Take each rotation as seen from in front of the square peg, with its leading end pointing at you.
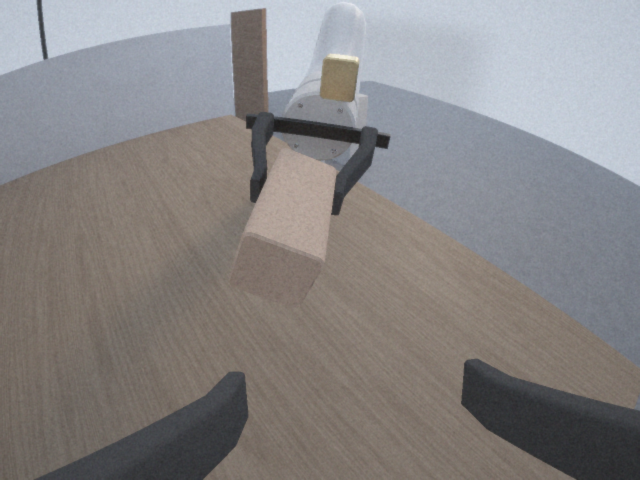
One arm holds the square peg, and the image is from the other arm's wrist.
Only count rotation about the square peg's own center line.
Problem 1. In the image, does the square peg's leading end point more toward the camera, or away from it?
Toward
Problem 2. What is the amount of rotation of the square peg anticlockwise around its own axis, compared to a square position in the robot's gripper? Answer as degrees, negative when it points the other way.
-16
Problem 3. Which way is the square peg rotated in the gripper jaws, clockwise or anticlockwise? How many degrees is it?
16 degrees clockwise
